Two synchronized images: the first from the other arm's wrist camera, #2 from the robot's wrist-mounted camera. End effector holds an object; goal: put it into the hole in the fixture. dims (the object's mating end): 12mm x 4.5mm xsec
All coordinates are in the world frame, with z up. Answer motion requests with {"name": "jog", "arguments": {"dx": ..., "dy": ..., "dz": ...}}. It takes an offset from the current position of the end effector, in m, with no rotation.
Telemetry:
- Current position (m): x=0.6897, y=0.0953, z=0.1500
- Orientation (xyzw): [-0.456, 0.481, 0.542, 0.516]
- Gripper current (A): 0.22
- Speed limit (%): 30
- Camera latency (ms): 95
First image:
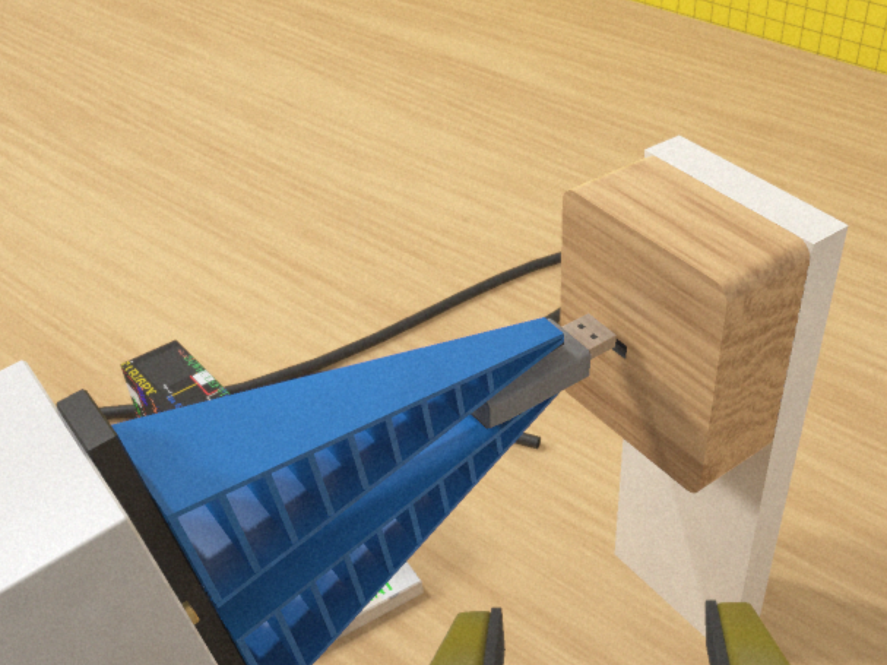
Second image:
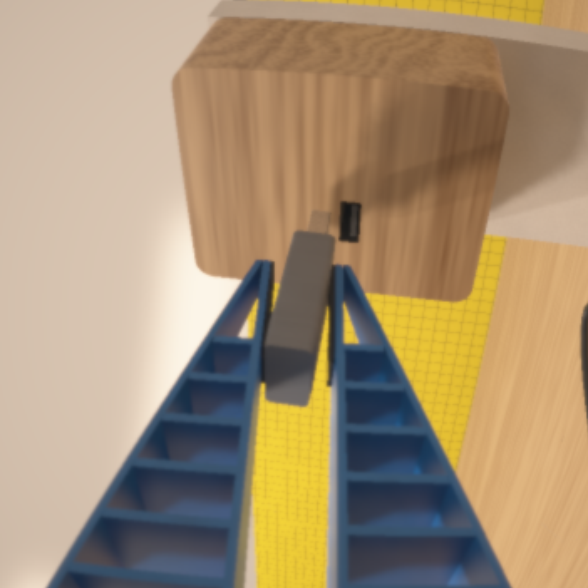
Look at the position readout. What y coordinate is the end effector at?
0.0953
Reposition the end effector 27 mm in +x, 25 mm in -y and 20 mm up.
{"name": "jog", "arguments": {"dx": 0.0270, "dy": -0.0250, "dz": 0.0200}}
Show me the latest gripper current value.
0.22 A
